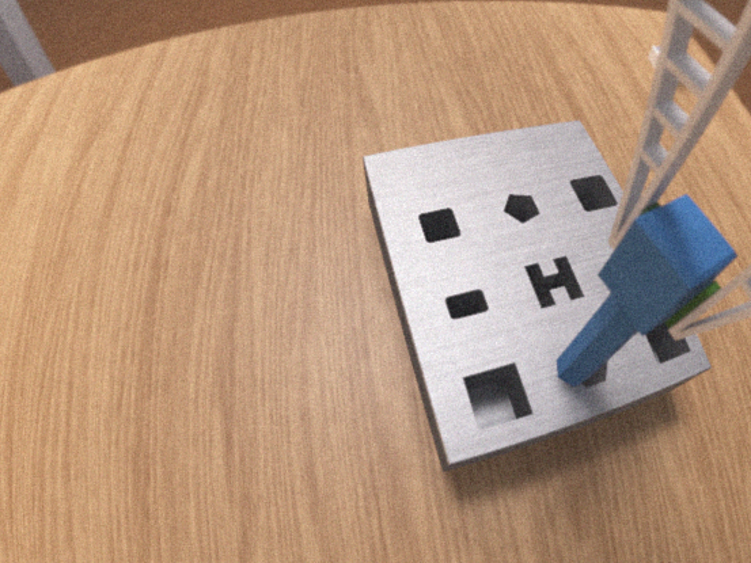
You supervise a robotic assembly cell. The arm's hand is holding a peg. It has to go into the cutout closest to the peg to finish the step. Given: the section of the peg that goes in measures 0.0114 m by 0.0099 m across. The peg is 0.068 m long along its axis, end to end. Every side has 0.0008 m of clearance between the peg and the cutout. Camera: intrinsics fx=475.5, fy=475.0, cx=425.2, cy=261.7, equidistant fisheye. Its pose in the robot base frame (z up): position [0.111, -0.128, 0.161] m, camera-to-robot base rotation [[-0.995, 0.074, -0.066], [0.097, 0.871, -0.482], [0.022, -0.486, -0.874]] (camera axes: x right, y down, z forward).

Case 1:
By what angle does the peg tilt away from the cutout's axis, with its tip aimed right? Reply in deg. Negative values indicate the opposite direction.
-2
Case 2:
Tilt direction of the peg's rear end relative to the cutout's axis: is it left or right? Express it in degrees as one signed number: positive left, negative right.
-2
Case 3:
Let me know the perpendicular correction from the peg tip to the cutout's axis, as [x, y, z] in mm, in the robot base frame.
[-5.7, -0.2, 0.0]
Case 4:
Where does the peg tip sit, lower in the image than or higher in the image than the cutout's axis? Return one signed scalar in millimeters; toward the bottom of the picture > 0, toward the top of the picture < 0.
0.7
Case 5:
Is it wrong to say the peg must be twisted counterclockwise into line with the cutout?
Yes
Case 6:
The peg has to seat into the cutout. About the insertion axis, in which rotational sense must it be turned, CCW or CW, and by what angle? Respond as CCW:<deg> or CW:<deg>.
CW:12
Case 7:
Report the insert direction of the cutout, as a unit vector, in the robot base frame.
[0.00, 0.00, -1.00]
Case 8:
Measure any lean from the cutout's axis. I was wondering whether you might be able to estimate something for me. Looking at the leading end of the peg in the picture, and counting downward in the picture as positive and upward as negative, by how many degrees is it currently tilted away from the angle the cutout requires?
+3°
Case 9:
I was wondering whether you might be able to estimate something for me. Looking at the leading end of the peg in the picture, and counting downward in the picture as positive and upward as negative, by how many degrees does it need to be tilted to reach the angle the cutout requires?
-3°
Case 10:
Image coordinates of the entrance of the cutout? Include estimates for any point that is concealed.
(589, 366)
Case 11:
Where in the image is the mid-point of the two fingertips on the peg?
(647, 286)
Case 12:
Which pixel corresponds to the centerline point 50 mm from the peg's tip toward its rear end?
(649, 285)
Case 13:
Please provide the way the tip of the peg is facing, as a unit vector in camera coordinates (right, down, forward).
[-0.06, 0.54, 0.84]
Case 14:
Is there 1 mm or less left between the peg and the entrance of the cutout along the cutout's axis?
yes
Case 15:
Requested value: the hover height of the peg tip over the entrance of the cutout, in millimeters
0.5 mm
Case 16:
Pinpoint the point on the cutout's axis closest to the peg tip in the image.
(590, 365)
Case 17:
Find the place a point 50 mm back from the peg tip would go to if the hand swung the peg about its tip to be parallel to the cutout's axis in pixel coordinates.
(643, 297)
